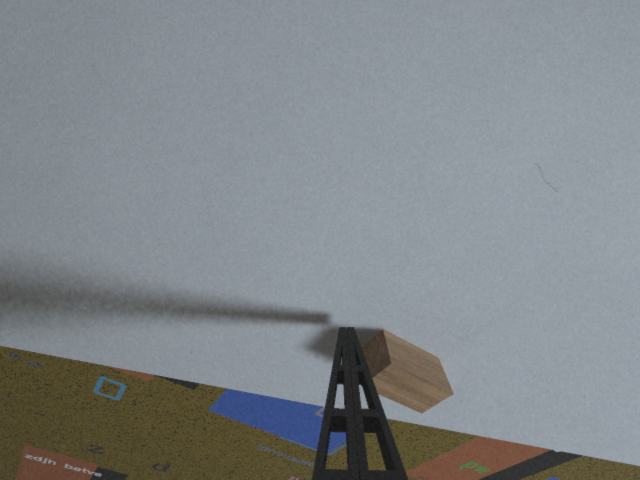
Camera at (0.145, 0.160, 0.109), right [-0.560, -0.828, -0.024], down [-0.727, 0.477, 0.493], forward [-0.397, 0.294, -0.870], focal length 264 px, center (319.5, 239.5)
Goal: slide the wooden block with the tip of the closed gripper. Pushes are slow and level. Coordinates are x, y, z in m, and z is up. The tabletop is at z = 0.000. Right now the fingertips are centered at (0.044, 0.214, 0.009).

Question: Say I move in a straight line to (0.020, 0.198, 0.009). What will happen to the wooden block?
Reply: It slides, and turns clockwise by about 15° (seen from above).

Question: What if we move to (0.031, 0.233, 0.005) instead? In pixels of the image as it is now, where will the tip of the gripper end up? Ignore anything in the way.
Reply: (329, 352)
